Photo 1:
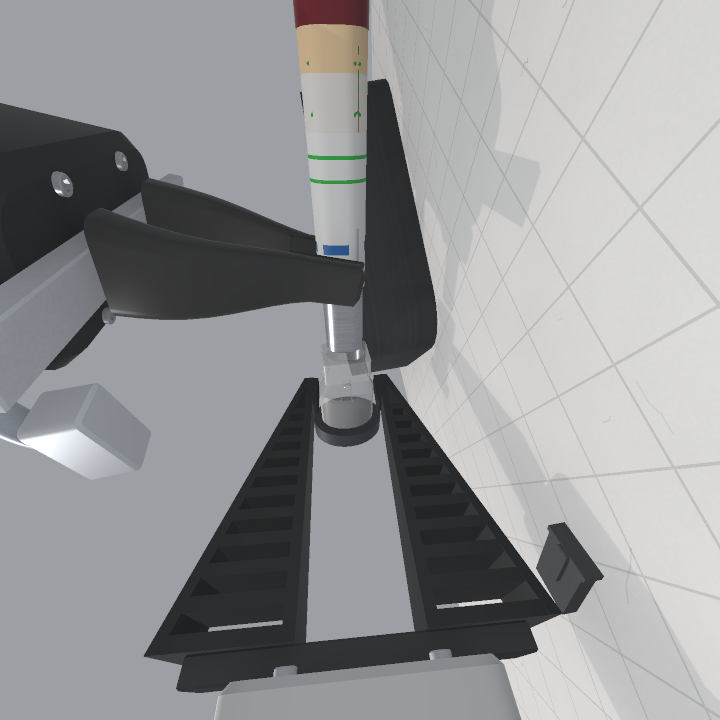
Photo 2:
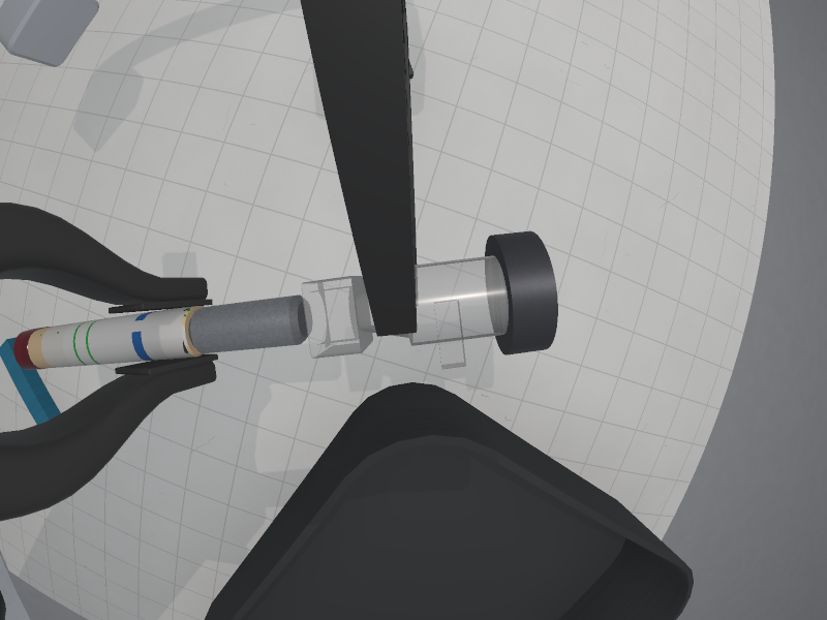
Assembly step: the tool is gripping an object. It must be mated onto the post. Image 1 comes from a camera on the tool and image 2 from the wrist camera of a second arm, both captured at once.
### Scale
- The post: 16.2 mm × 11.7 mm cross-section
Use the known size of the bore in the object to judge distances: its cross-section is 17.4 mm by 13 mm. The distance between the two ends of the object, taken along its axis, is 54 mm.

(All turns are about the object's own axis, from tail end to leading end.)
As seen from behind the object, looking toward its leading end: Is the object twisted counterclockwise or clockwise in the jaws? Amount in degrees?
clockwise, 5 degrees
